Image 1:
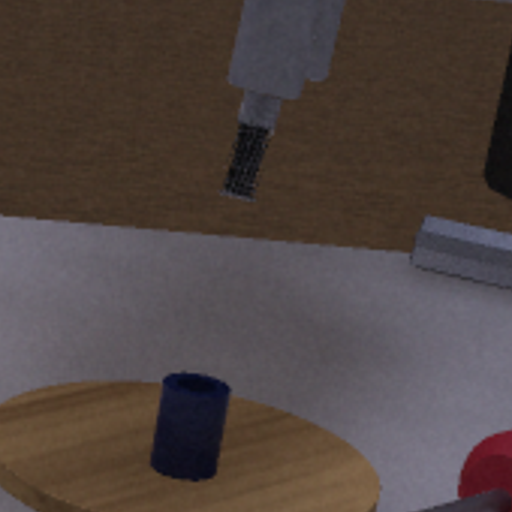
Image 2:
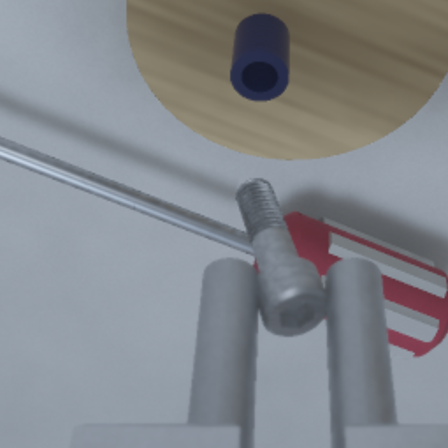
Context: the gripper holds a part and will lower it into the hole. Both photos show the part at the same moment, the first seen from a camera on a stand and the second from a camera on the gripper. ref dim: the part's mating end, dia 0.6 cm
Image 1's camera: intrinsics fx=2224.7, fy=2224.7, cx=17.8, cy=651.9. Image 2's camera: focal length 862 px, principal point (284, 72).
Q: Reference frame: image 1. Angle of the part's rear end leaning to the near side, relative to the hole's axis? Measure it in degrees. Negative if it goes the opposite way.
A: -15
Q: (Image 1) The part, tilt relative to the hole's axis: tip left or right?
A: left
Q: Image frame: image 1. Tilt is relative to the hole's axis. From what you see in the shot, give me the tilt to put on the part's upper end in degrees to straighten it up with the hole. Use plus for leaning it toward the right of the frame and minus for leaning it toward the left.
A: -5°
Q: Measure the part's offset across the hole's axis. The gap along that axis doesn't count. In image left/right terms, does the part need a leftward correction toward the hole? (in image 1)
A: Yes
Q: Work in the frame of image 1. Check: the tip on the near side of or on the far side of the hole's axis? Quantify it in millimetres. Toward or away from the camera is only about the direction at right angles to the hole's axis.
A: 0.2 mm to the near side
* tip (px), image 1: (236, 197)
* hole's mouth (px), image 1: (197, 385)
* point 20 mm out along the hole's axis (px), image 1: (218, 264)
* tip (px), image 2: (253, 191)
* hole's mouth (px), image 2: (259, 77)
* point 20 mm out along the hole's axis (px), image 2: (255, 143)
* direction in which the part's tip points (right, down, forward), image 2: [-0.26, -0.54, 0.80]
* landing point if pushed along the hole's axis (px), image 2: (260, 82)
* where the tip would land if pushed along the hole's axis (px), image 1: (203, 386)
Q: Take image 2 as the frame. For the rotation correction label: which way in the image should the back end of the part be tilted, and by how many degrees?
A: Left, 16°
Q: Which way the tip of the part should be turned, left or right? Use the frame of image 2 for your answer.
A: It should be turned to the right.
